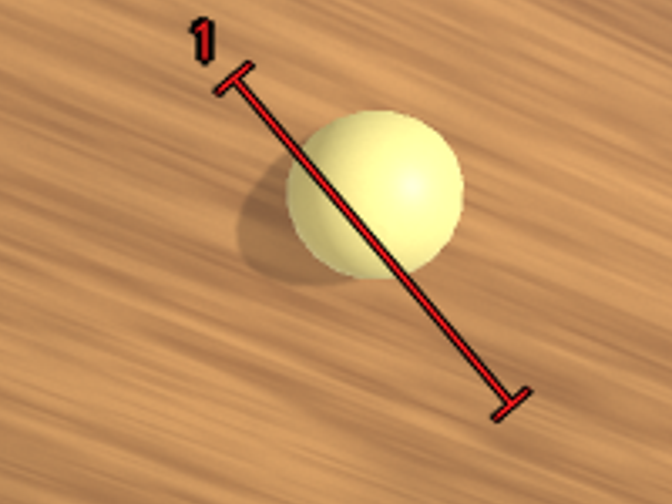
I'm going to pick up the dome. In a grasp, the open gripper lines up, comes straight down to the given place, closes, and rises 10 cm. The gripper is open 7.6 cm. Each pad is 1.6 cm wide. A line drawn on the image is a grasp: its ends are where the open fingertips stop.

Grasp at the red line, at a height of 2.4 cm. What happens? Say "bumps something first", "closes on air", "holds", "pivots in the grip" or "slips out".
closes on air
